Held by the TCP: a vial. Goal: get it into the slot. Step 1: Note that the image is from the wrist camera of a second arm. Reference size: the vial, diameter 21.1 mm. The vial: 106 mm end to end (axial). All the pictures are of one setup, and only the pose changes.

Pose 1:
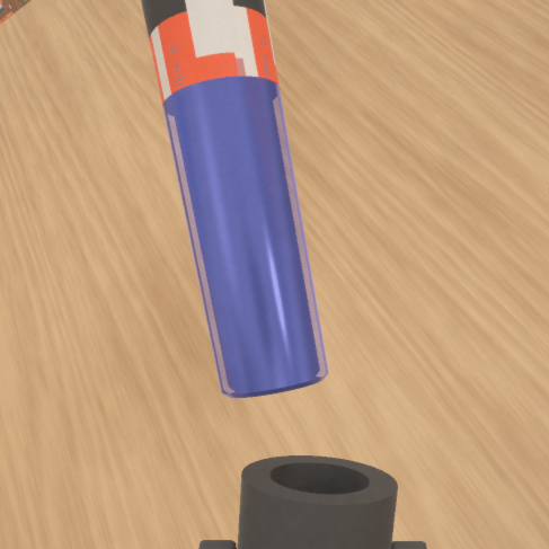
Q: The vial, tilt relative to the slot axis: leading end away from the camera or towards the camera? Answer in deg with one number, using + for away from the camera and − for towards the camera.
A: -2

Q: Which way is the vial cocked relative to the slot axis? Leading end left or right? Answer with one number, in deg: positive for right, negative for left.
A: 14
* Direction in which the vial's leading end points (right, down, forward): [0.17, 0.97, 0.17]
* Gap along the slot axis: 21.1 mm

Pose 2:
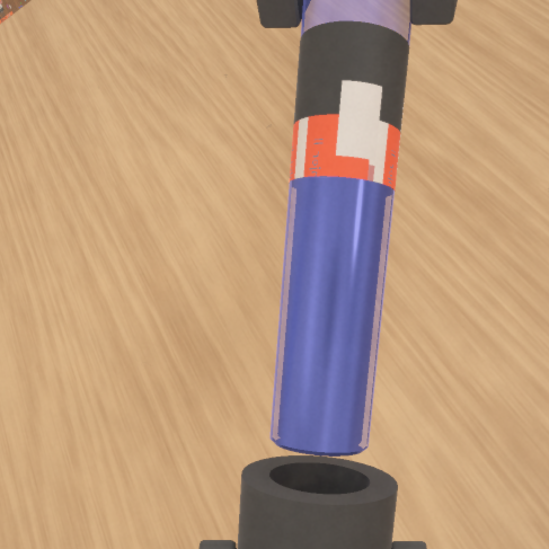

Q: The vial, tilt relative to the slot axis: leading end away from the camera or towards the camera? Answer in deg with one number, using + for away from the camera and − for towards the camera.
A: -2

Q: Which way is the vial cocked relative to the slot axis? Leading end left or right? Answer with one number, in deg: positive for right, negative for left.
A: 0
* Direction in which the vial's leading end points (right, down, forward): [-0.09, 0.98, 0.16]
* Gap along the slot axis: 7.6 mm

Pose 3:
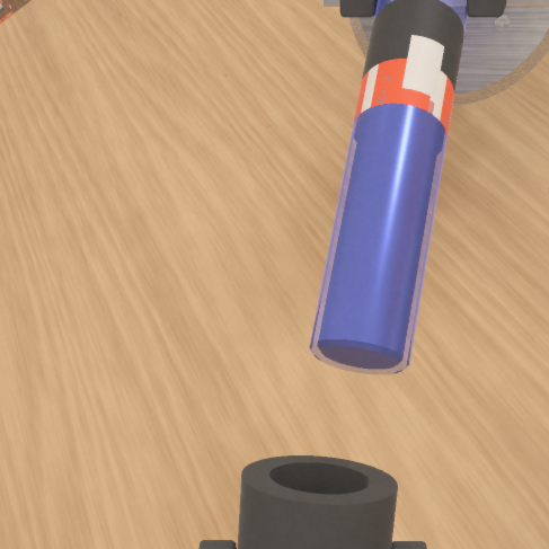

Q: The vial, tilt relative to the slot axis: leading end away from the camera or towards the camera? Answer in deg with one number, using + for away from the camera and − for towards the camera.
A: -22

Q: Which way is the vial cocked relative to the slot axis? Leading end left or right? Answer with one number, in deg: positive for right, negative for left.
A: -5
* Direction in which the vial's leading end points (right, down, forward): [-0.19, 0.97, -0.18]
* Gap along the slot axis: 26.3 mm
